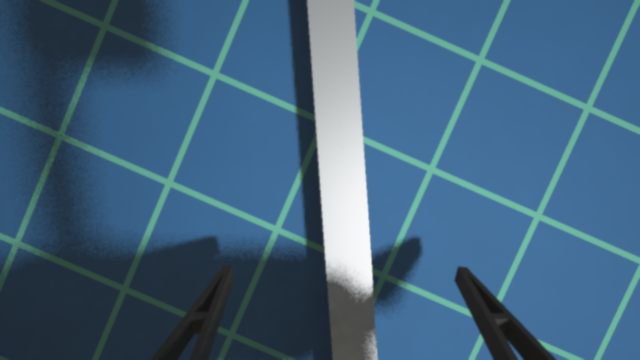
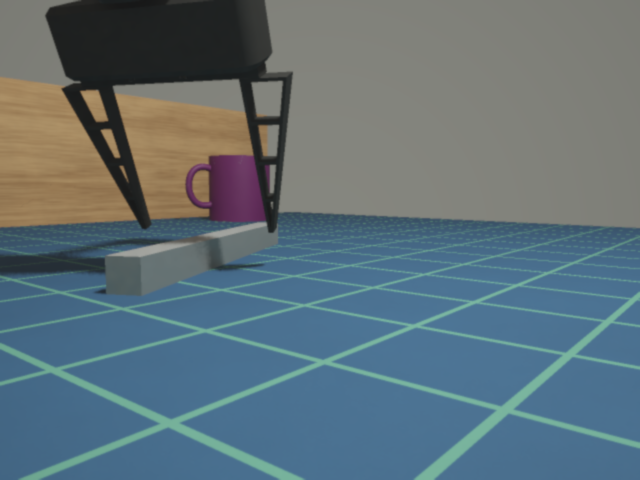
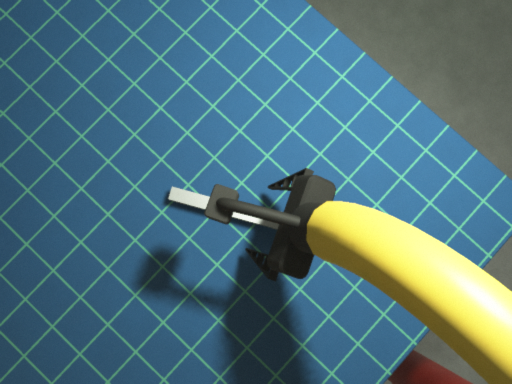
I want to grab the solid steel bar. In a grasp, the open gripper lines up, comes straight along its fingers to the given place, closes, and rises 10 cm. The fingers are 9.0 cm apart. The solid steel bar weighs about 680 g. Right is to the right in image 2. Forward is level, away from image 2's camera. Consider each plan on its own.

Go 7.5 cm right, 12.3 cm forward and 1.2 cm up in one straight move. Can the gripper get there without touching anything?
Yes

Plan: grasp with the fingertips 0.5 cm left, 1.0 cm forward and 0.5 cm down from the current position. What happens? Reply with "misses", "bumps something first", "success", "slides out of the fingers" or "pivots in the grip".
success

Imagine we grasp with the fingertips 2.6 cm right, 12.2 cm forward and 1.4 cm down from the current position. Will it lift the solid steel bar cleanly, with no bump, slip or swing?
No.
